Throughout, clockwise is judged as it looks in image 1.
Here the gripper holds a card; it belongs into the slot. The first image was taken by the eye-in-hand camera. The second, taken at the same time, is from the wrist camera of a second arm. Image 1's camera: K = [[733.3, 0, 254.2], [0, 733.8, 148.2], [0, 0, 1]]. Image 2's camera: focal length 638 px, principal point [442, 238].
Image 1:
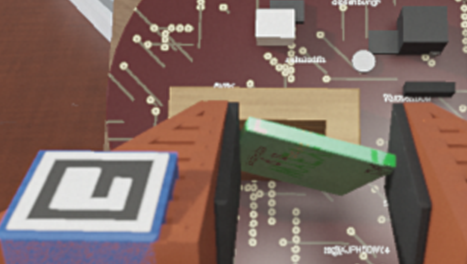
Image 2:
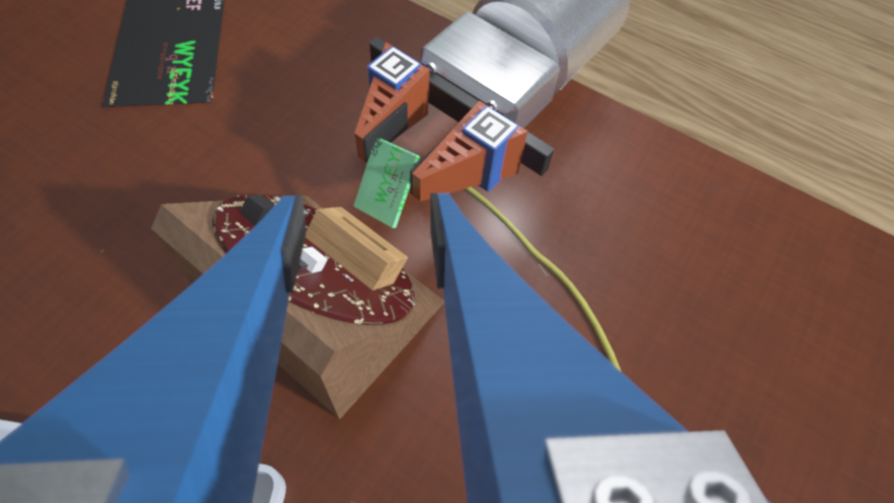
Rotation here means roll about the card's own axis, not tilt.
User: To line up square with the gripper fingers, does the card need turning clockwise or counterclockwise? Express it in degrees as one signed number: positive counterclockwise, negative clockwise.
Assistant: 11.7
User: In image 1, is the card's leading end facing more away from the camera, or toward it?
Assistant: away
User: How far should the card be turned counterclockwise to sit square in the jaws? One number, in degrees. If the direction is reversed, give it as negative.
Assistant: 11.7
